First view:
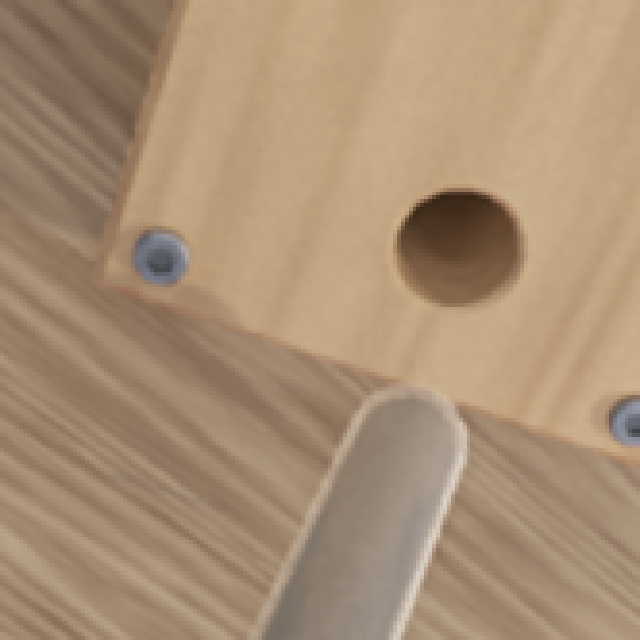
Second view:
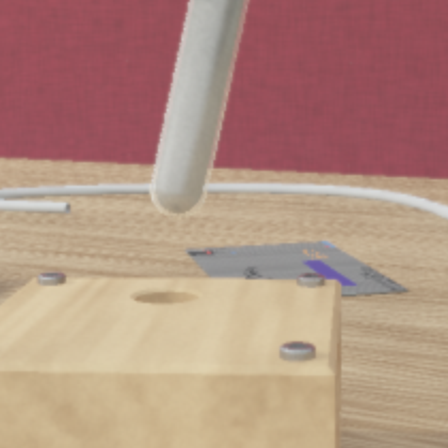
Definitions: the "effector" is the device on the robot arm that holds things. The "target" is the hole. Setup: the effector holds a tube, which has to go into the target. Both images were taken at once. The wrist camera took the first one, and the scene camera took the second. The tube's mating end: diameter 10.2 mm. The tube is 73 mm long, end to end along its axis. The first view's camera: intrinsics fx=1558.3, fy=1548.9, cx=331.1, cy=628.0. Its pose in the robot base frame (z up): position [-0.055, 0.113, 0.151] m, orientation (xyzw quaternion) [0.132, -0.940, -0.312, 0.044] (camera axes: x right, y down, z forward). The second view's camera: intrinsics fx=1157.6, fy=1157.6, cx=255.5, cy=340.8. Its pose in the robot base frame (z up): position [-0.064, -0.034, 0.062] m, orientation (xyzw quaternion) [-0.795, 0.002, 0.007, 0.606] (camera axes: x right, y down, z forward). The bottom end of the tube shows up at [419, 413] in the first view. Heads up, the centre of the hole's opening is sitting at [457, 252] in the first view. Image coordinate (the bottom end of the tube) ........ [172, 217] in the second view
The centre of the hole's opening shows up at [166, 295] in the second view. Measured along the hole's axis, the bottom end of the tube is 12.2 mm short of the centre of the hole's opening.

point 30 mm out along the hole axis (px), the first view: [482, 411]
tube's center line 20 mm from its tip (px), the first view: [365, 544]
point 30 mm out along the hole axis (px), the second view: [160, 123]
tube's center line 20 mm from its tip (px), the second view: [196, 108]
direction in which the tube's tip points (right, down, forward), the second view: [-0.22, 0.97, 0.13]
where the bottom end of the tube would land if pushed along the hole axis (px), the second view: [174, 282]
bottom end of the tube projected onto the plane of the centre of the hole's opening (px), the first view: [413, 351]
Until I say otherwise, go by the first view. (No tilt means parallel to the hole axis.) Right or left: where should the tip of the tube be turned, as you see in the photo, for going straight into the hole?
left
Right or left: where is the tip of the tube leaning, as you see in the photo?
right
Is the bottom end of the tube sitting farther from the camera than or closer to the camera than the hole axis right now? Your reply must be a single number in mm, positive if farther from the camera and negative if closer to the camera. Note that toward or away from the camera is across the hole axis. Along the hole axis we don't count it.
+9.4
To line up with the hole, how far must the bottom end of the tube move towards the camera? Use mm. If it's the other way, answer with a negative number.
+9.4
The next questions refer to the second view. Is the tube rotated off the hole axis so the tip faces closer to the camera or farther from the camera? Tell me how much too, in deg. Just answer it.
6.5° closer
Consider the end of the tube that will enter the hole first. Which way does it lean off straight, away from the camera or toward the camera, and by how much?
Toward the camera, 6.5°
